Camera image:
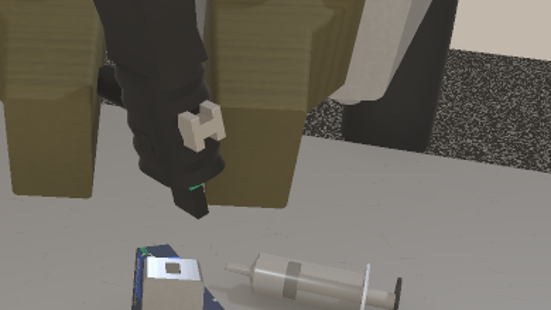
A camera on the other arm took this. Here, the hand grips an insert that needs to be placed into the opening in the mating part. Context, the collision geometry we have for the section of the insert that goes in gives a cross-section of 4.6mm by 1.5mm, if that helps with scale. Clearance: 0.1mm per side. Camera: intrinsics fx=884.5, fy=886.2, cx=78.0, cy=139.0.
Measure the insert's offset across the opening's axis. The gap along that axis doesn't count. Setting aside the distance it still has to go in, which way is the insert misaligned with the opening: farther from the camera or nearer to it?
Nearer
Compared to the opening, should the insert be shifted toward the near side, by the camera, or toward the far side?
Toward the far side, 3 mm.
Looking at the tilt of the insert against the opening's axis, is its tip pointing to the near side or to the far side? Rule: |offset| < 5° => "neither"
Far side
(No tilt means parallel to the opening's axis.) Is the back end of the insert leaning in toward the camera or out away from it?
toward
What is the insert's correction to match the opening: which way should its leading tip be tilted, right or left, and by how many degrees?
Left, 14 degrees
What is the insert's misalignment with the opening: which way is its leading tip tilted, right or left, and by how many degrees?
Right, 14 degrees
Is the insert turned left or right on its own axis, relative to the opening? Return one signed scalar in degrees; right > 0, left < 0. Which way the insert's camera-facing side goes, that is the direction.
32
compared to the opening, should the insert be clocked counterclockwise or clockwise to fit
clockwise
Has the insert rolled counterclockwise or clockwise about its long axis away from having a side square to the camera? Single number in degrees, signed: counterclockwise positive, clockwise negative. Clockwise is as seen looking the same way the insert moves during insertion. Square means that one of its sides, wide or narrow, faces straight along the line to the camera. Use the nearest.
29
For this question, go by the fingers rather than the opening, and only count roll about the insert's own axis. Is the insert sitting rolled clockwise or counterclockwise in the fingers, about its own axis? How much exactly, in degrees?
Counterclockwise, 35°
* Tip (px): x=191, y=209
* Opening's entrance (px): x=172, y=268
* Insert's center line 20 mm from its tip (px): x=154, y=49
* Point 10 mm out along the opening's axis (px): x=177, y=184
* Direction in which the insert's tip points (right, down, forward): [0.25, 0.86, 0.45]
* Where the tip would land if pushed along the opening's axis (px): x=188, y=276
